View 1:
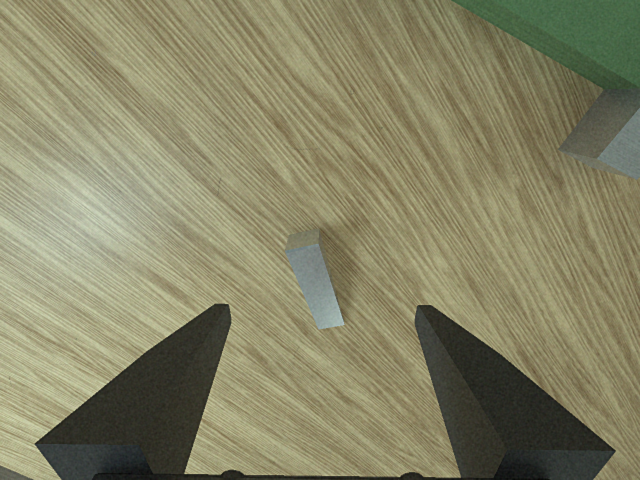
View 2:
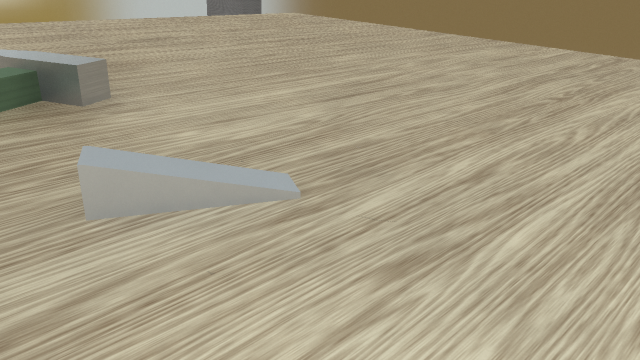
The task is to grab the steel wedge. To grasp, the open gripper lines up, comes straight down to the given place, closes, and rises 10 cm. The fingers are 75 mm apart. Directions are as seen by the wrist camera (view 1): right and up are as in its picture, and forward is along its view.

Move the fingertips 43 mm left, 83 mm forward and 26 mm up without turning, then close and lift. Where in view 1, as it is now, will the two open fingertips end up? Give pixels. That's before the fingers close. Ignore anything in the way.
(205, 245) and (314, 245)

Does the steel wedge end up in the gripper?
No

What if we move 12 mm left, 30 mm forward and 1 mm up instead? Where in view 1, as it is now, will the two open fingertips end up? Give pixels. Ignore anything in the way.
(225, 294) and (372, 295)

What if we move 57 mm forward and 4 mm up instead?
(259, 282) and (384, 283)

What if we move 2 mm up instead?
(230, 307) and (415, 308)

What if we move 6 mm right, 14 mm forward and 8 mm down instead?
(252, 321) and (418, 322)

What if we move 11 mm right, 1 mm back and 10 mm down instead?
(256, 338) and (442, 339)

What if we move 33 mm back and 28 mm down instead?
(195, 436) and (453, 439)

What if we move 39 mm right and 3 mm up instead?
(326, 305) and (512, 306)
